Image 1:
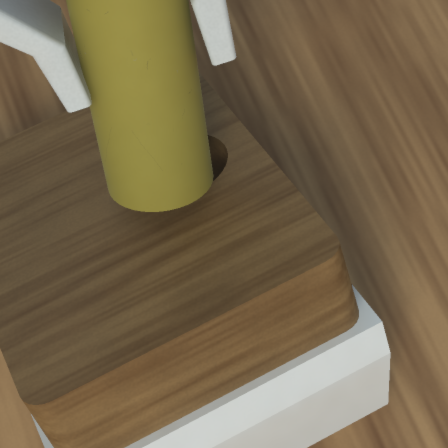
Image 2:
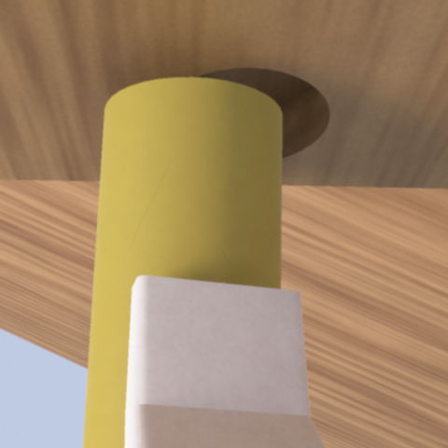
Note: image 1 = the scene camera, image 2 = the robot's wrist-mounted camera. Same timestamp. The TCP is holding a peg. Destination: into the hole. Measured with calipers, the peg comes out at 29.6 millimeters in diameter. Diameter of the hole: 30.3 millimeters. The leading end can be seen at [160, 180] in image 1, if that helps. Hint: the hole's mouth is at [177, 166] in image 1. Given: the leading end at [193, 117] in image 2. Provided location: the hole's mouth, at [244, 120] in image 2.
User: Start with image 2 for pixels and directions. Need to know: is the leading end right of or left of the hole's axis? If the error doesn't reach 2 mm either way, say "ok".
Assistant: left

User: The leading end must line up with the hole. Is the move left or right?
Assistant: right

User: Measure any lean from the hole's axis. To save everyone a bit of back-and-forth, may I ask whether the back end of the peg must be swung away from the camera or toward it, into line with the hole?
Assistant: Toward

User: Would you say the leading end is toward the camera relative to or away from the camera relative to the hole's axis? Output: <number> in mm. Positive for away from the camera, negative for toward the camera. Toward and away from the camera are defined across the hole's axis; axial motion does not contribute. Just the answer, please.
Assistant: -8
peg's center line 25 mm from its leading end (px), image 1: [146, 102]
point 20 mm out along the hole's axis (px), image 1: [155, 110]
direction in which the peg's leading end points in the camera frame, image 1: [0.03, 0.72, 0.69]
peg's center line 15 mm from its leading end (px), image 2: [190, 203]
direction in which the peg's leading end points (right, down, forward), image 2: [0.04, -0.97, 0.22]
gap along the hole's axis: 4 mm
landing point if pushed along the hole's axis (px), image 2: [193, 95]
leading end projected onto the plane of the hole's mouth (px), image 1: [165, 192]

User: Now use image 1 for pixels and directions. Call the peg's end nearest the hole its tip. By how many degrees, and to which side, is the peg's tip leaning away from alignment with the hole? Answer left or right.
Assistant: 10.6 degrees, left

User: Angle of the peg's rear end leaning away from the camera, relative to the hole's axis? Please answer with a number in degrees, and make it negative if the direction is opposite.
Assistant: 0.8

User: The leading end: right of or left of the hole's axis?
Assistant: left

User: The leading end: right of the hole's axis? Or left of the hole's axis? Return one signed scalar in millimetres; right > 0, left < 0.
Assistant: -6
